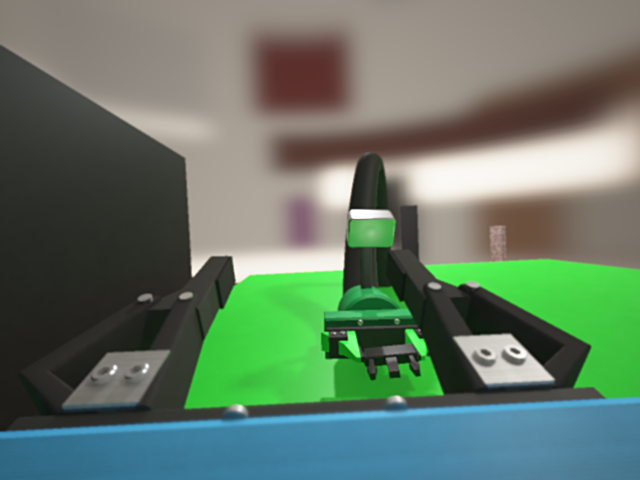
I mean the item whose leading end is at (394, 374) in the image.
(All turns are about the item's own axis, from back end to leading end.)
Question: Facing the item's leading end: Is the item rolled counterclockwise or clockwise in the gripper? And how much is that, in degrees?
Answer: Counterclockwise, 6.5 deg
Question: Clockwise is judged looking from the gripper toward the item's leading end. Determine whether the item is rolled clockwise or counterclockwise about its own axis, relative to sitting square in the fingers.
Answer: Clockwise
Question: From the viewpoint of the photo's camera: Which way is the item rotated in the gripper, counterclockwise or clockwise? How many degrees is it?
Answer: Counterclockwise, 6.5 deg
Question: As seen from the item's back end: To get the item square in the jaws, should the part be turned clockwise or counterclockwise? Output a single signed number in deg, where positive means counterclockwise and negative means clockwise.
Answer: 6.5
